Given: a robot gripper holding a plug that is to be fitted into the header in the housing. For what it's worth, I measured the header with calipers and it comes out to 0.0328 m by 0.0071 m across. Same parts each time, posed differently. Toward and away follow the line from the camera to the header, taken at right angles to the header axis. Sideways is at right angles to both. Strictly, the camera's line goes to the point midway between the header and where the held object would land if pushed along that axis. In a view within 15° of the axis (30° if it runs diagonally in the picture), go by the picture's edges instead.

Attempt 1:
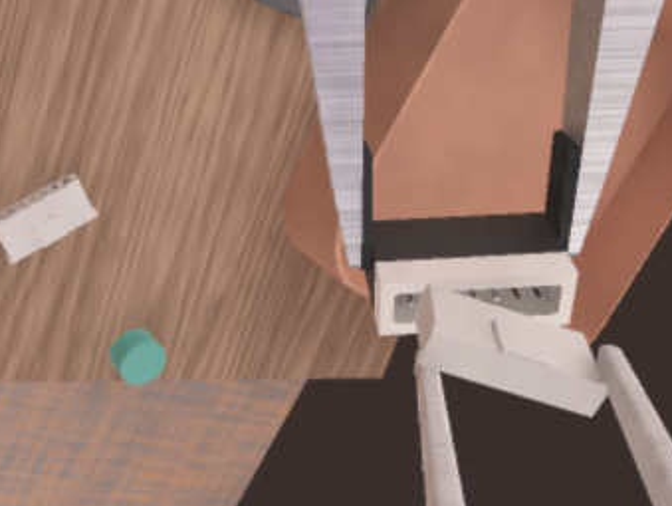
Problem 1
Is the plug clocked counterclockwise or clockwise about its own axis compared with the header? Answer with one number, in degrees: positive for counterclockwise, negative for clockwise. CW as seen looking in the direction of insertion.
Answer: -21

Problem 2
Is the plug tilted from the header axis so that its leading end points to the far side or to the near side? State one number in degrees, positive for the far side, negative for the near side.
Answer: +4

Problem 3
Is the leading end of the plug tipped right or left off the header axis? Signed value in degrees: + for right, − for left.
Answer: +4
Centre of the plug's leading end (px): (499, 322)
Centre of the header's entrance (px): (477, 304)
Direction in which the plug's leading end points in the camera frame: [0.01, -0.53, 0.85]

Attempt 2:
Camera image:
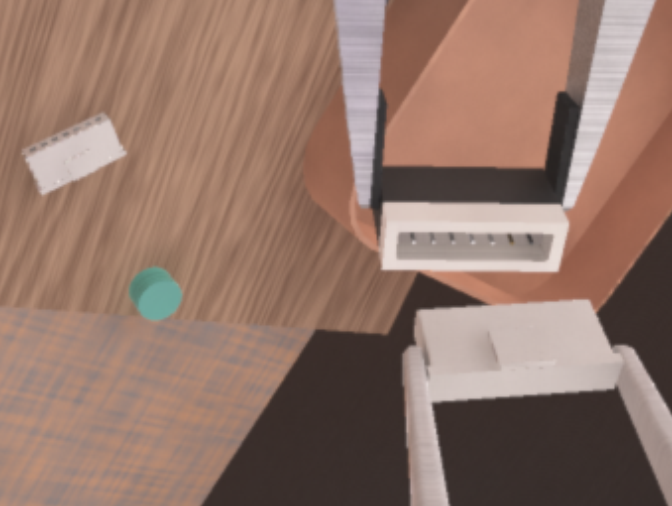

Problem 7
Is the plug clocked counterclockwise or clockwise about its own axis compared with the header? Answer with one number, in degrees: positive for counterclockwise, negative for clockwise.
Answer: +2

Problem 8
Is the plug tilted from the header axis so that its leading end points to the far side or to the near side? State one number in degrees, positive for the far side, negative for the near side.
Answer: -9

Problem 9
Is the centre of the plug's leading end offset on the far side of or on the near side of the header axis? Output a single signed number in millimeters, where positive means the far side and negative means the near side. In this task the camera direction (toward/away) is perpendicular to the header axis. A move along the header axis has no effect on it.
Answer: -2.0

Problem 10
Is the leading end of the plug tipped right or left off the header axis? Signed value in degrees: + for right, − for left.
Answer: -1
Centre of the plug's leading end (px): (500, 316)
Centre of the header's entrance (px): (474, 246)
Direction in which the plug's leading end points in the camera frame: [-0.10, -0.68, 0.72]

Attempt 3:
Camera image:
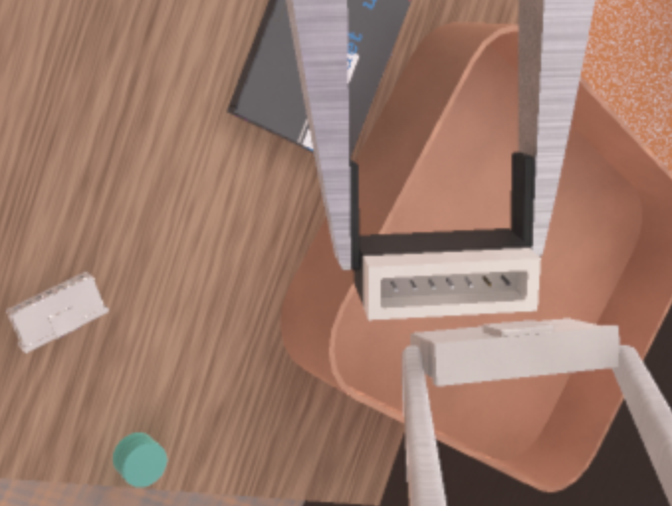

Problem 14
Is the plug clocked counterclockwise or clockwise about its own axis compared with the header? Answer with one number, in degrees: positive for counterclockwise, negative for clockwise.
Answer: 0

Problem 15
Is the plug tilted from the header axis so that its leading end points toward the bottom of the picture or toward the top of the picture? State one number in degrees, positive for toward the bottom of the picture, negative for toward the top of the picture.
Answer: +15

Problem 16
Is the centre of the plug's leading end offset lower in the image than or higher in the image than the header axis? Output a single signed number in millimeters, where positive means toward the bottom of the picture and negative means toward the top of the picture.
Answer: -0.1

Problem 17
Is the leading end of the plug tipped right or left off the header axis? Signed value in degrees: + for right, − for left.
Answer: -7
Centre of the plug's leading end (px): (492, 342)
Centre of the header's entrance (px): (454, 289)
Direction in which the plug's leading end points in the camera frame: [-0.20, -0.06, 0.98]

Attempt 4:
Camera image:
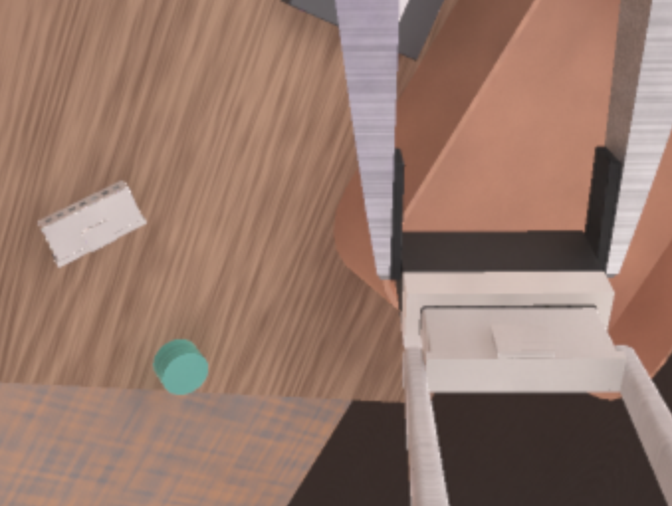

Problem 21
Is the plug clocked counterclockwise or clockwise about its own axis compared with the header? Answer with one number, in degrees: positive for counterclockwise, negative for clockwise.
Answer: 0

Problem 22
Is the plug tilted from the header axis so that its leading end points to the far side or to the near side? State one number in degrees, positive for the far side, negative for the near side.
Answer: 0

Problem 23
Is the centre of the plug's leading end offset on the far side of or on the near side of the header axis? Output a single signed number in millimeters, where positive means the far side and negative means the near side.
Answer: 0.0

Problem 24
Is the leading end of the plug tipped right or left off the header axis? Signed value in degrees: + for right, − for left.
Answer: 0
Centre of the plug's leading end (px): (507, 322)
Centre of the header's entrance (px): (507, 320)
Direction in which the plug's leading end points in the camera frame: [0.01, -0.53, 0.85]

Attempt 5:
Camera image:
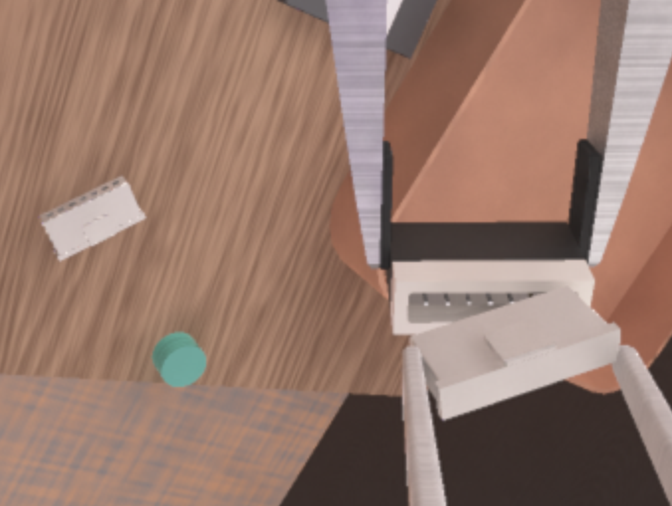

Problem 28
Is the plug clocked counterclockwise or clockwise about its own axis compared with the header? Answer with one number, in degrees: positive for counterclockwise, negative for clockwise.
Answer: +9

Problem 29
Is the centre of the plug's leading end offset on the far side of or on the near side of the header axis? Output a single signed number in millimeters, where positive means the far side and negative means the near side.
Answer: -2.0

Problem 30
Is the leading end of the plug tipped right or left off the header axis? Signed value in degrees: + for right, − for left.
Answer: -16
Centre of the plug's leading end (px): (490, 323)
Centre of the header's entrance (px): (492, 307)
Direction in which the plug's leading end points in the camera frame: [-0.28, -0.50, 0.82]
